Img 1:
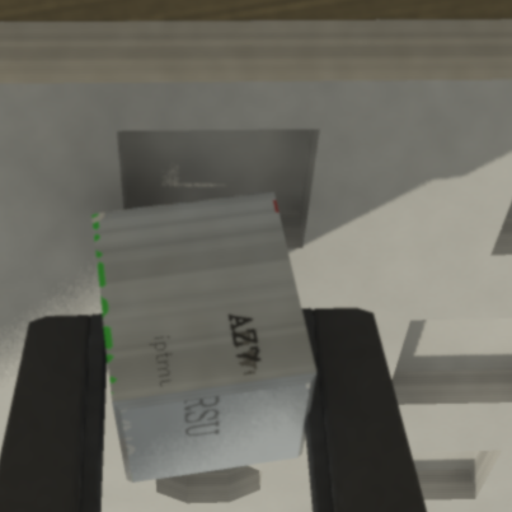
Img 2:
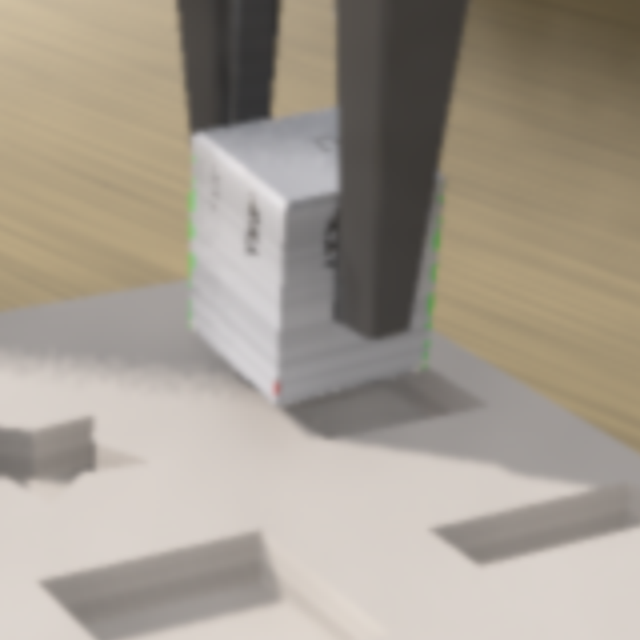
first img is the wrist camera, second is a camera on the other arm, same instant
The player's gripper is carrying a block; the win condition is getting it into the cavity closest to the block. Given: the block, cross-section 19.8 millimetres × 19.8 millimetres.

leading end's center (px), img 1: (184, 249)
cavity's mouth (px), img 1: (216, 194)
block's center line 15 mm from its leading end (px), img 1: (204, 364)
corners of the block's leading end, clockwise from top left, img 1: (98, 212), (266, 191), (260, 281), (112, 301)
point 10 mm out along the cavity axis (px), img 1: (219, 266)
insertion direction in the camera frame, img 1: [-0.03, -0.80, 0.61]
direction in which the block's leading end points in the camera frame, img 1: [-0.16, -0.81, 0.57]
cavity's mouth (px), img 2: (360, 389)
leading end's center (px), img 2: (306, 351)
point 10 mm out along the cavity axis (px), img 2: (363, 303)
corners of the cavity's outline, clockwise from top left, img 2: (232, 374), (390, 343), (490, 406), (326, 440)
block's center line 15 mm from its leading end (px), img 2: (313, 225)
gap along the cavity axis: 4.1 mm
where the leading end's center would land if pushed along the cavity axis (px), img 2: (306, 386)
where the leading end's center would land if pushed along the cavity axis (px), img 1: (184, 221)

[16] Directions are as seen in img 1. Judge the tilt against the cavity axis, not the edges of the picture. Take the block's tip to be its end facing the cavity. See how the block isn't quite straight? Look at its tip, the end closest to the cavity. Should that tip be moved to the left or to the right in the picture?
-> Right

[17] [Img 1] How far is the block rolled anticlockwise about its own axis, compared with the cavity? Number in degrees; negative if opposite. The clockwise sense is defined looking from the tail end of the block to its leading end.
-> 1

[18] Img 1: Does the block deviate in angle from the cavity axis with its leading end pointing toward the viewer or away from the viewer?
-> toward

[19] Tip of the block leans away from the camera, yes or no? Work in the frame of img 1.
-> No

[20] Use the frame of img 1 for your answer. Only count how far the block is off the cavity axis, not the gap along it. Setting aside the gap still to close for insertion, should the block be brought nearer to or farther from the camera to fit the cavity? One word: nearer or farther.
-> nearer

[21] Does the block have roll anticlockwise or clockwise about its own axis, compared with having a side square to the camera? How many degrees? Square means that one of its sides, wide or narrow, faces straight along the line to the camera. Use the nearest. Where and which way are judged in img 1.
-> clockwise, 4 degrees

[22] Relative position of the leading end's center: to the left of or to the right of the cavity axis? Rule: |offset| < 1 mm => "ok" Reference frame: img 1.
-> left

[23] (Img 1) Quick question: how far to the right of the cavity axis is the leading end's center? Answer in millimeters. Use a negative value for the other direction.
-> -3.8
